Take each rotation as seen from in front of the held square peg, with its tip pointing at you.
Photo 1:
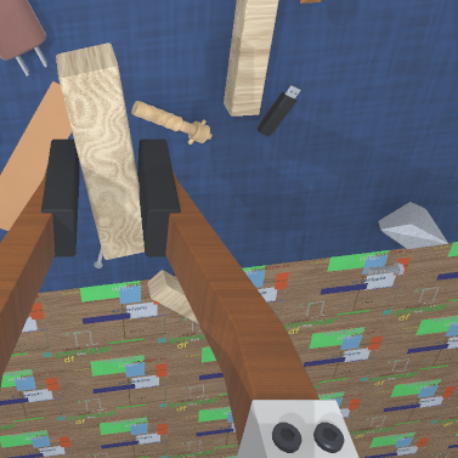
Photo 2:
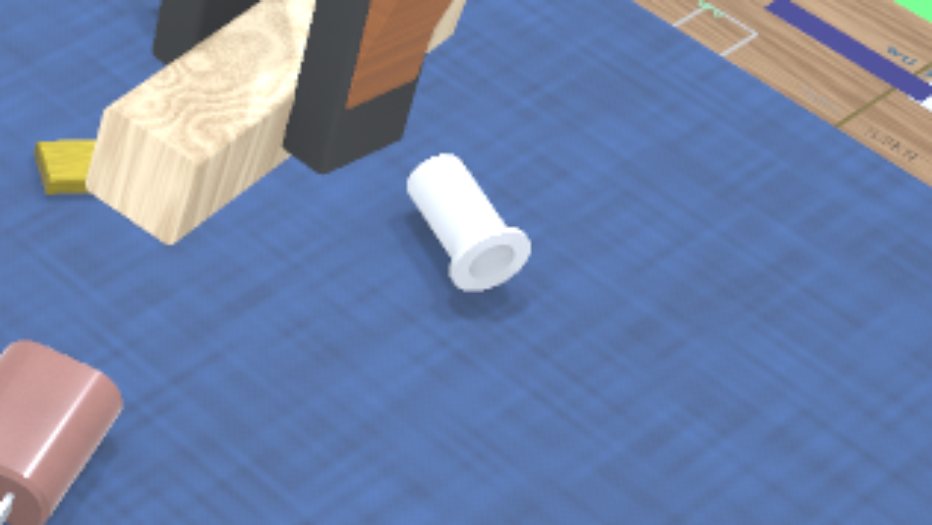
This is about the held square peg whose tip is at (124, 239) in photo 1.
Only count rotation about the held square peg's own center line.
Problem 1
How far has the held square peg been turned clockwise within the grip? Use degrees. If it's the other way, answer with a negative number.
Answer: +6

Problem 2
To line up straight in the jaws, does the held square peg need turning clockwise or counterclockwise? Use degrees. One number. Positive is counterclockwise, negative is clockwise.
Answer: +6
